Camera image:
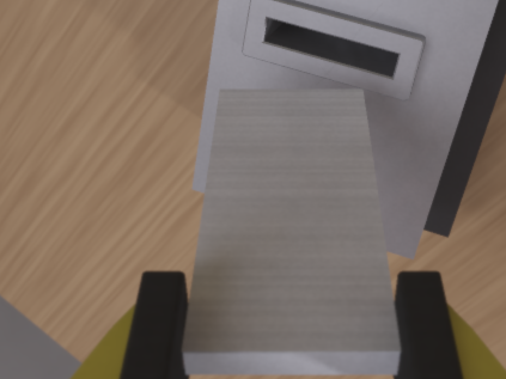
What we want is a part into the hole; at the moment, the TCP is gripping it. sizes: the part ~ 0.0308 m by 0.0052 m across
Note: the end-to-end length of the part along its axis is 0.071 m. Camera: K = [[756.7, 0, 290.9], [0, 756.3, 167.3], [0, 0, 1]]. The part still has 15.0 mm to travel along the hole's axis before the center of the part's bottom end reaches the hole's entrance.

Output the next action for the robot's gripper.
Tilt the part's back end 16° left and 11° up in the image, pivoting on its leading end. Turn it 9° clockwise, as seen from its back end. Shift the part 4.7 mm right and 7.2 mm up in the image. Then push it straight in.
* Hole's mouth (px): (329, 47)
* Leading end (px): (291, 98)
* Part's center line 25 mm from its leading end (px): (291, 168)
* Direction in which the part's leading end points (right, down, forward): [0.00, -0.60, 0.80]
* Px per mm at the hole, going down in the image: 4.2
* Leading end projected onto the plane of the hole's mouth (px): (308, 76)
